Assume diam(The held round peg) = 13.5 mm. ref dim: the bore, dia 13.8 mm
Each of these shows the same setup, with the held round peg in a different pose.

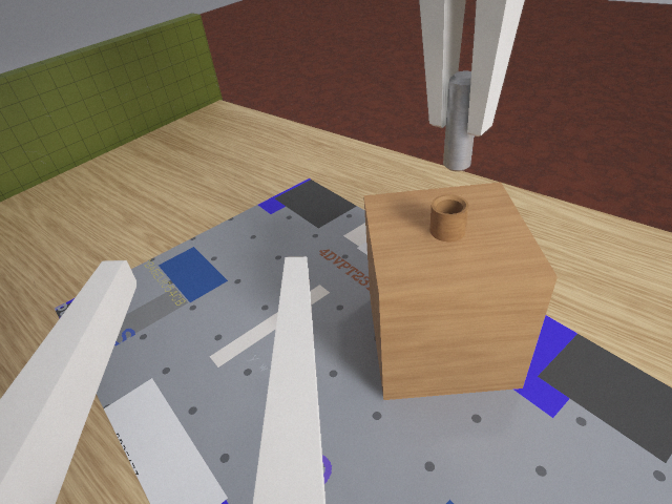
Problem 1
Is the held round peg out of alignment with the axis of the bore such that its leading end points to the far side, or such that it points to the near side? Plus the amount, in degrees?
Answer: 0°
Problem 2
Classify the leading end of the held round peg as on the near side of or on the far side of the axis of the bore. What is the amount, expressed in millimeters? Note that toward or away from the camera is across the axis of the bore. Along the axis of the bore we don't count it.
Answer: far side, 4 mm
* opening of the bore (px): (449, 204)

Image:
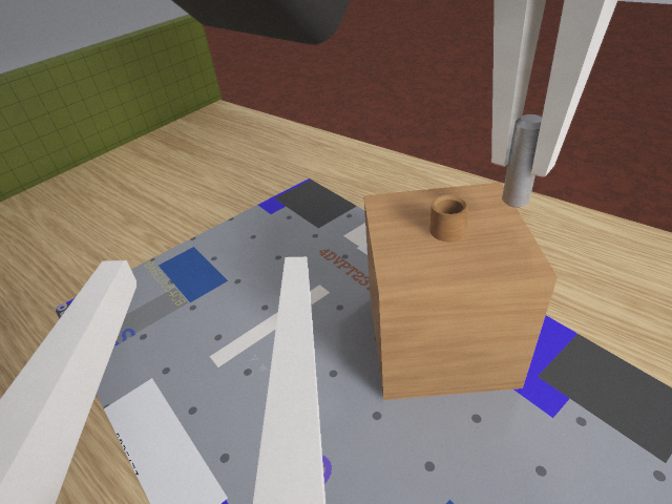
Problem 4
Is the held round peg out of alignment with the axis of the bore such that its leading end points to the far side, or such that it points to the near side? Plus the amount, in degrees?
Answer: 0°
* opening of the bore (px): (449, 204)

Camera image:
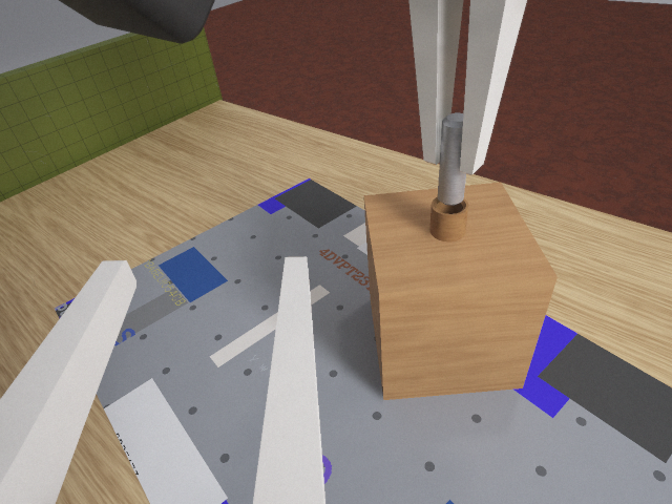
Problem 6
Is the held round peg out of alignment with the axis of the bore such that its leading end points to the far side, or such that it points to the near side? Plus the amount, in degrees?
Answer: 0°
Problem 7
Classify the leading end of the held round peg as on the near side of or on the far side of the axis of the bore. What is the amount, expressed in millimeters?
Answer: 0 mm
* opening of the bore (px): (449, 204)

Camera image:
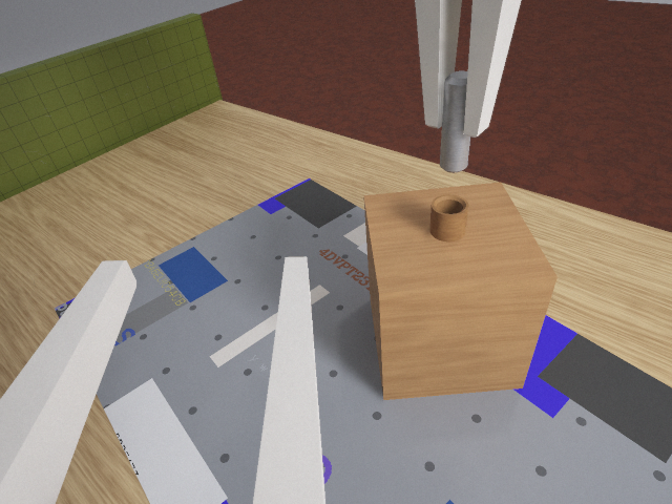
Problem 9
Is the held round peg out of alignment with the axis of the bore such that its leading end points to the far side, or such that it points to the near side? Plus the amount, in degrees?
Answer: 0°
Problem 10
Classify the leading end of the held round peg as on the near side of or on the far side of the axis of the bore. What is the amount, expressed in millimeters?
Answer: 0 mm
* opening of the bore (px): (449, 204)

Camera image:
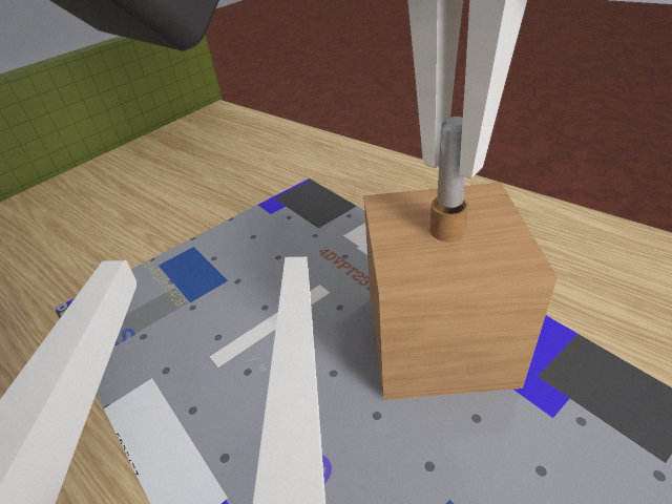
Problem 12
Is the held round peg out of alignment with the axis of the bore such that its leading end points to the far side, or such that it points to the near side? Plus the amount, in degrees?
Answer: 0°
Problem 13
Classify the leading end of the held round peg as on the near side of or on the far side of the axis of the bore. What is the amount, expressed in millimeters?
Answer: 0 mm
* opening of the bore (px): (449, 204)

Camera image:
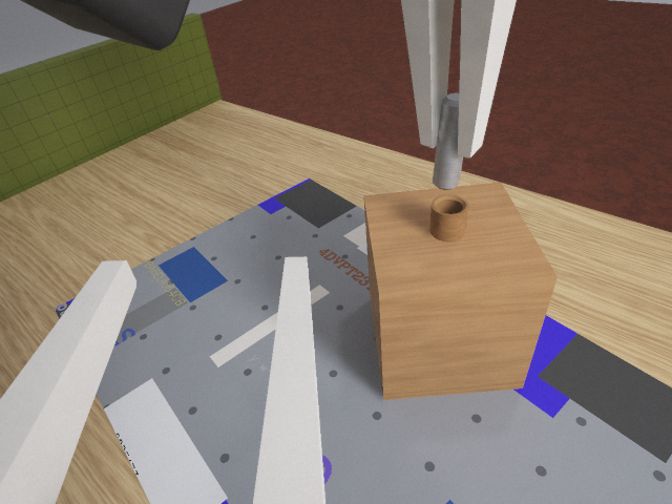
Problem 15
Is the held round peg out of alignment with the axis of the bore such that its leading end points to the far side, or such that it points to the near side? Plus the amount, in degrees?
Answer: near side, 2°
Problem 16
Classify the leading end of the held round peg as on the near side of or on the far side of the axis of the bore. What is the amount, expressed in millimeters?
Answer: 0 mm
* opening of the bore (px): (449, 204)
